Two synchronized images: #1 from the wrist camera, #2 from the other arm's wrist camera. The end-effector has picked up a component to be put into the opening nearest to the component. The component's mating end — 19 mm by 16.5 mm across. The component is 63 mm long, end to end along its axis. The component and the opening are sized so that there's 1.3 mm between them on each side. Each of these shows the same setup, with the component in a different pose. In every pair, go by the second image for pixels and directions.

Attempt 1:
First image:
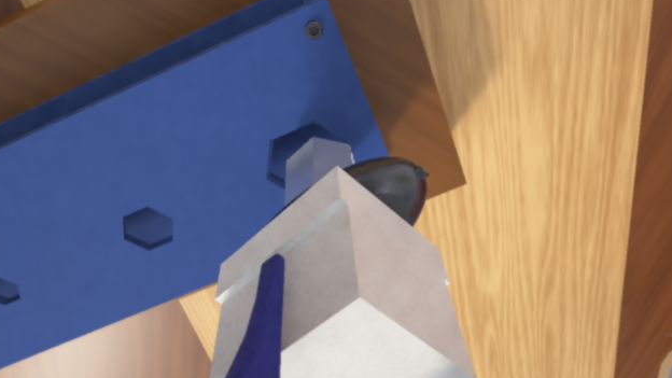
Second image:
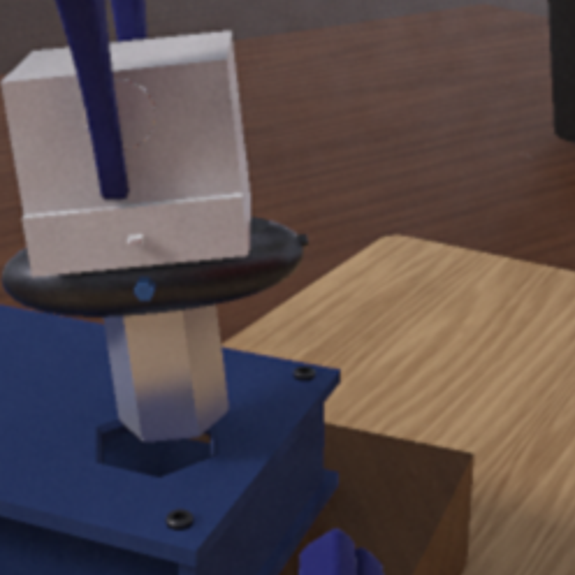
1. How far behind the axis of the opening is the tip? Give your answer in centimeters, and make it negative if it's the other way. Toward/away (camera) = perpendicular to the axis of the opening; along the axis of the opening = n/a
-0.17
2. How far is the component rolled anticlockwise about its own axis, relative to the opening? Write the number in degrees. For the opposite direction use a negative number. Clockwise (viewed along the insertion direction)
23.4
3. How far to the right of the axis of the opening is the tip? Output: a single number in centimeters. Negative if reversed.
0.32
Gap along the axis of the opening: 0.52 cm

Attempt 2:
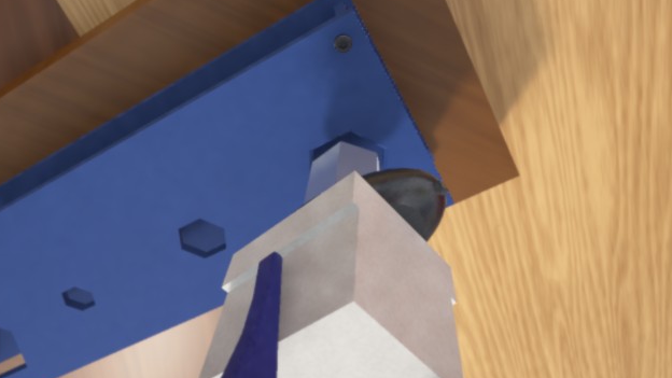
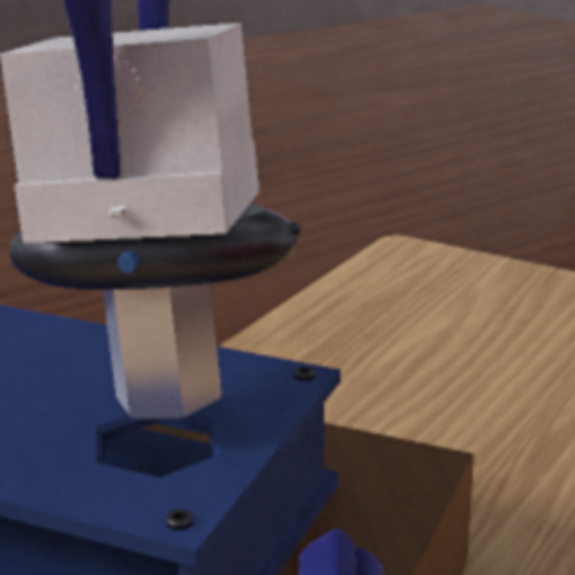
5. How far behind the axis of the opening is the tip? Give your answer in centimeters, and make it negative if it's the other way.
0.24
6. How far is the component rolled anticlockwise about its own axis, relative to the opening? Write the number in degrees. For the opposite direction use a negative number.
13.6
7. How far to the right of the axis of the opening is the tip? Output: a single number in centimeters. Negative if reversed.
0.23
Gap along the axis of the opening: 0.64 cm

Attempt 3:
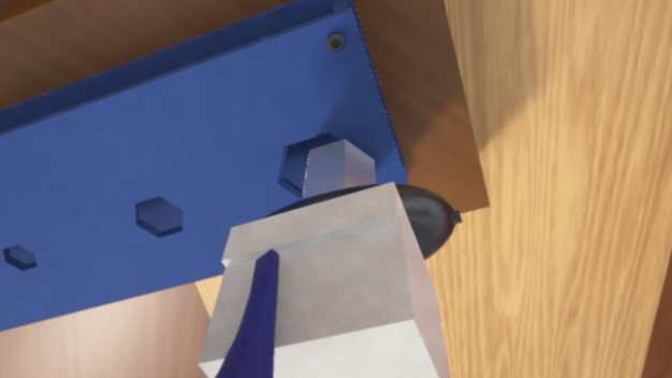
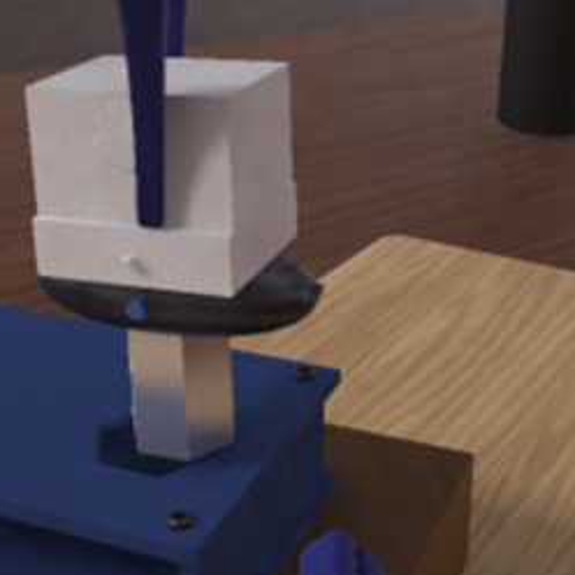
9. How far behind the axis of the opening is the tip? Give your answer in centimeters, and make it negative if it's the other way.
-0.23
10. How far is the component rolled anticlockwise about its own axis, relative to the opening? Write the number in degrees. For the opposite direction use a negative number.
2.1
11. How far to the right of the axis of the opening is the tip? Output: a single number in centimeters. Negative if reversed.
0.47
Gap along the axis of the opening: 0.20 cm

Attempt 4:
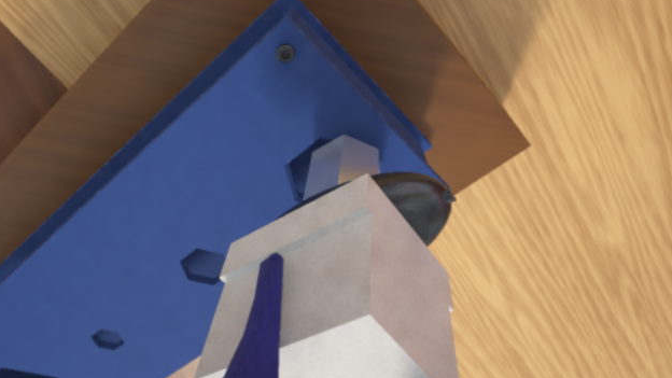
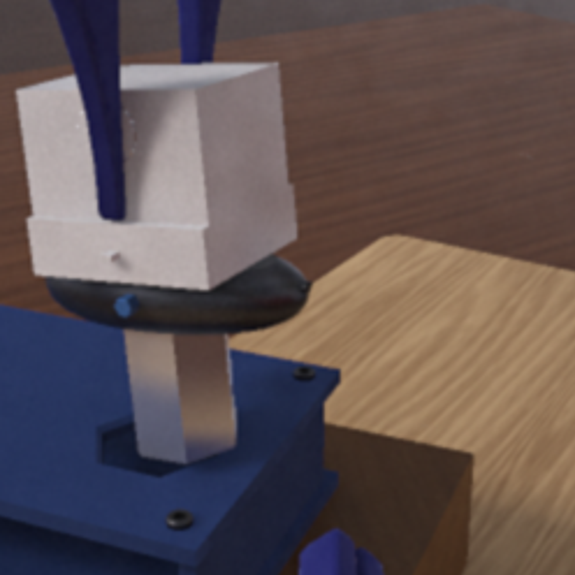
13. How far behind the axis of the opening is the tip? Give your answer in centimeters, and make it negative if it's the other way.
-0.29
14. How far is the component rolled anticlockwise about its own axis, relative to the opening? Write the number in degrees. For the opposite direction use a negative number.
-5.3
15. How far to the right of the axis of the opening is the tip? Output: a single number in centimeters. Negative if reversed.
0.55
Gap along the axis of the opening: 0.12 cm

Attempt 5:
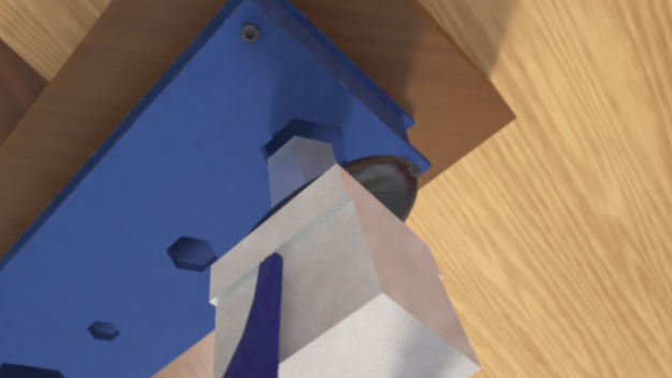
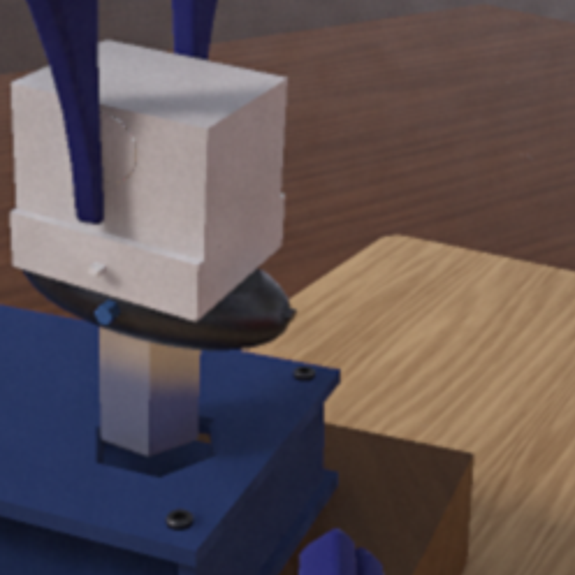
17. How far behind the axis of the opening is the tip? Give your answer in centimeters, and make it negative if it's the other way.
0.05
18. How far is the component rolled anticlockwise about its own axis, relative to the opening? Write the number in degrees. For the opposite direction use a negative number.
-3.3
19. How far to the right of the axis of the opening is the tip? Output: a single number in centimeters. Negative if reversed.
-0.11
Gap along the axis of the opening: 0.28 cm
